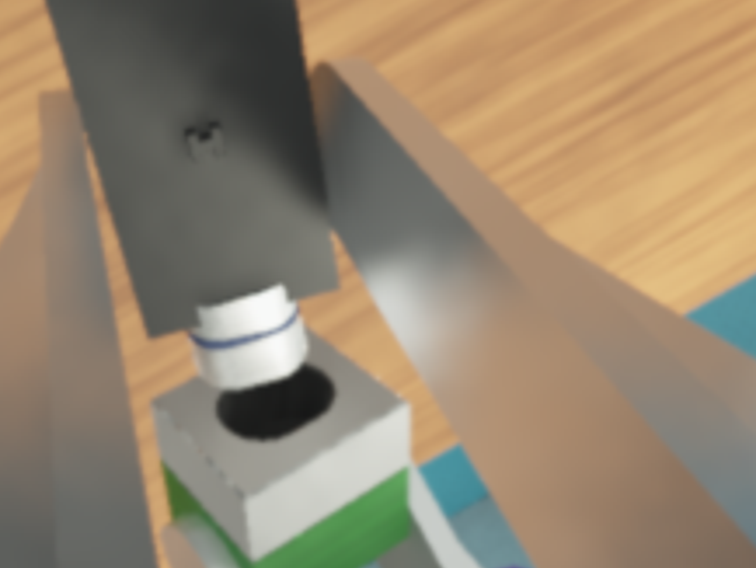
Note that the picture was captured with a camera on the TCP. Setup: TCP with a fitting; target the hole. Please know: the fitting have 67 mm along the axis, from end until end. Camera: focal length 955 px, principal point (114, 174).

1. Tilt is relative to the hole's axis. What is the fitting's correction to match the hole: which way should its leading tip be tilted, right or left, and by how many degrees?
Left, 5.0 degrees
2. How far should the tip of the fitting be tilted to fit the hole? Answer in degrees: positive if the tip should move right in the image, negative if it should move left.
-5.0°
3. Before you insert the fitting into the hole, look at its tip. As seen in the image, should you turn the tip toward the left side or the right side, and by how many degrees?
The left side, 5.0 degrees
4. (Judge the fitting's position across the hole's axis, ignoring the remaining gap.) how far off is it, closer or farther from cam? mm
closer, 5.2 mm
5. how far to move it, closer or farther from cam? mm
farther, 5.2 mm
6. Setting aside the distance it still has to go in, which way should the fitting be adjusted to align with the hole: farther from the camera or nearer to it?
Farther
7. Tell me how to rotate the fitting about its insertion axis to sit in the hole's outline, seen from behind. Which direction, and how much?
Counterclockwise, 23.7 degrees
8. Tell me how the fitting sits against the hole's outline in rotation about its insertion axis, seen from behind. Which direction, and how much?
Clockwise, 23.7 degrees
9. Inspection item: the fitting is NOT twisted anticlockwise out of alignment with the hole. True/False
True
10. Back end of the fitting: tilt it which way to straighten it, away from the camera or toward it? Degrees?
Away from the camera, 3.5°
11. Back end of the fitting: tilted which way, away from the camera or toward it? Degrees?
Toward the camera, 3.5°
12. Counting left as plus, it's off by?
2.6 mm
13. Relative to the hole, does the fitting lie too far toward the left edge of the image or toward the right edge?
It lies too far toward the left edge.
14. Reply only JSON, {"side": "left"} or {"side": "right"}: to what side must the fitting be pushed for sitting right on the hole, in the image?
{"side": "right"}
